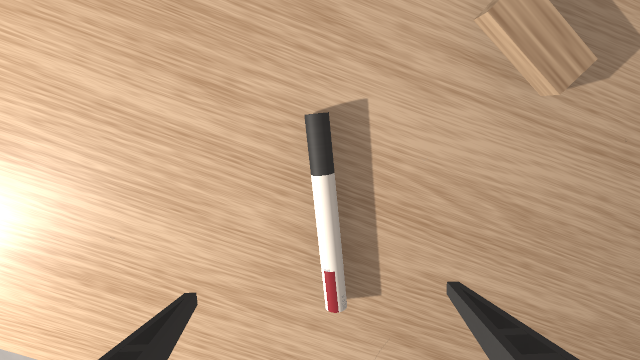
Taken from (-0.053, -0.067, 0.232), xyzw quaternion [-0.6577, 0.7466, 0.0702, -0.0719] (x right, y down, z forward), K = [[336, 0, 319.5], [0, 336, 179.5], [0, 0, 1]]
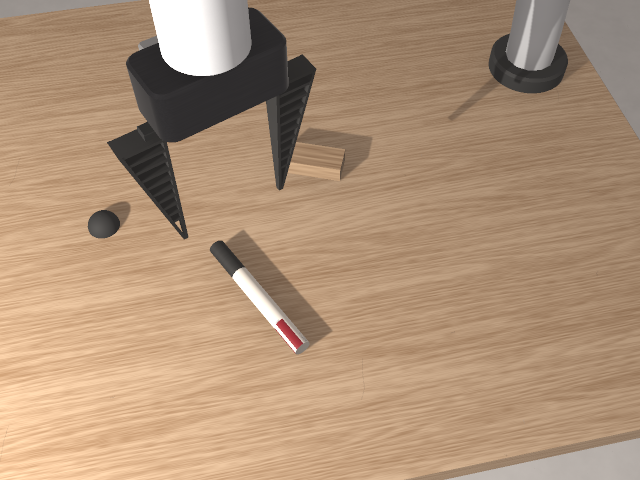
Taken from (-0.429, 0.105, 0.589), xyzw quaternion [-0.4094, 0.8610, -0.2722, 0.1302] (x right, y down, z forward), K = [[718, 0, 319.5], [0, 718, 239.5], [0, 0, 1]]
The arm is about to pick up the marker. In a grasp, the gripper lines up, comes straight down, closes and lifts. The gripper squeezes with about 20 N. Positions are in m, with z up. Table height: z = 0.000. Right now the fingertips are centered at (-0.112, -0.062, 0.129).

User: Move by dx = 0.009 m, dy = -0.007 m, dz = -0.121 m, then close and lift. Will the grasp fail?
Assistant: No.

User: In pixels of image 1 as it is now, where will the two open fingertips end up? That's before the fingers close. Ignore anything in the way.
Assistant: (265, 188) and (387, 183)

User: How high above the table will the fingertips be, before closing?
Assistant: 0.008 m

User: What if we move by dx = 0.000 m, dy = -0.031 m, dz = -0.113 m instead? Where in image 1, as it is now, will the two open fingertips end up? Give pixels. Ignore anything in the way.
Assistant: (301, 199) and (427, 194)

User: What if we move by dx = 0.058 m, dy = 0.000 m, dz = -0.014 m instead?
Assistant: (177, 123) and (422, 113)

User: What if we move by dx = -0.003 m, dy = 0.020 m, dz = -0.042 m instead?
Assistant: (185, 260) and (368, 252)

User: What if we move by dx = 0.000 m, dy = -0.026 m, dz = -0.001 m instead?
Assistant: (274, 286) and (520, 276)

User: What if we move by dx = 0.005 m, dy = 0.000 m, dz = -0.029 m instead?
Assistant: (219, 248) and (419, 239)

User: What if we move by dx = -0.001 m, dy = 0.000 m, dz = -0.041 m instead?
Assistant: (228, 250) and (411, 242)

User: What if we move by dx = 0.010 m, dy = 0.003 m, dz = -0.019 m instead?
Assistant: (202, 248) and (419, 239)
